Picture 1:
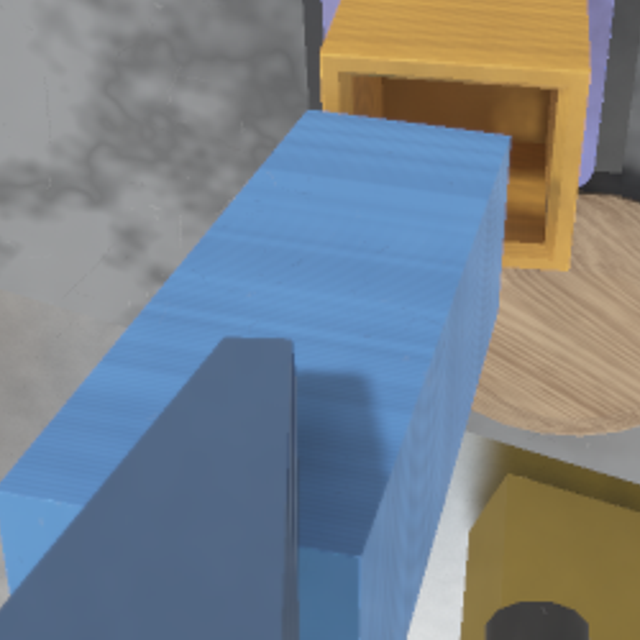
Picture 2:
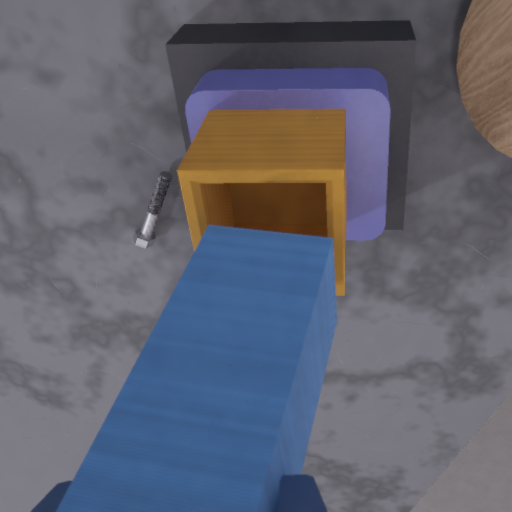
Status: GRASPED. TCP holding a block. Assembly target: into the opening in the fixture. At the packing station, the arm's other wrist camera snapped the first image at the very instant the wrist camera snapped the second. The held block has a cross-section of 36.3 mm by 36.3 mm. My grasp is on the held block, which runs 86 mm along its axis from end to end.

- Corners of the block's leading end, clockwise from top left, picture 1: [308, 109], [511, 135], [498, 310], [309, 282]
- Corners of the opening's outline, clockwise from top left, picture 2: [197, 186], [325, 186], [328, 284], [216, 283]
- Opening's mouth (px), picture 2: [267, 238]
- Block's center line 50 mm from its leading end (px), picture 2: [220, 429]
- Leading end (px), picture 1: [405, 212]
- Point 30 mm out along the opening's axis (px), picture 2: [252, 306]
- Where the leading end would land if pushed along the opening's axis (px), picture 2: [279, 257]
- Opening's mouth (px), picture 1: [451, 170]

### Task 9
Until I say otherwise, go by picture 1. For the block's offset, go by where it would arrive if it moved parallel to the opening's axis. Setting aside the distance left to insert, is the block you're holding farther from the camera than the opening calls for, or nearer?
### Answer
Farther

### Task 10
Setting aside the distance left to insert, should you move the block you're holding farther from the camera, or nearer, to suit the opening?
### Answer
Nearer
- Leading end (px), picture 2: [276, 275]
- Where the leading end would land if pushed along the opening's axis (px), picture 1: [411, 181]
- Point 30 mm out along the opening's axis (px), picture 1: [434, 288]

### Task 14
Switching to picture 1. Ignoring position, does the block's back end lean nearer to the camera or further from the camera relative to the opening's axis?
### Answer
Nearer

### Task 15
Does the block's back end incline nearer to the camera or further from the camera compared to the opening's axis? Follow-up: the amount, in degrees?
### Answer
Nearer, 9°
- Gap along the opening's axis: 8.6 mm

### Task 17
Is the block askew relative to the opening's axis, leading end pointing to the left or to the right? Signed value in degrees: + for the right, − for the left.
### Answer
8

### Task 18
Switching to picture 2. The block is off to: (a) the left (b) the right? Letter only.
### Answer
b

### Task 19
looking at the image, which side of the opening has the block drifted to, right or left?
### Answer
right

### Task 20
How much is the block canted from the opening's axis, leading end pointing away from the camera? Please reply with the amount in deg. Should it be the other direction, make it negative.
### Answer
-9

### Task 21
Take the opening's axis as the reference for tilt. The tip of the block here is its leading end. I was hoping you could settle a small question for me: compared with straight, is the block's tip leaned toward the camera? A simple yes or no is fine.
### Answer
Yes
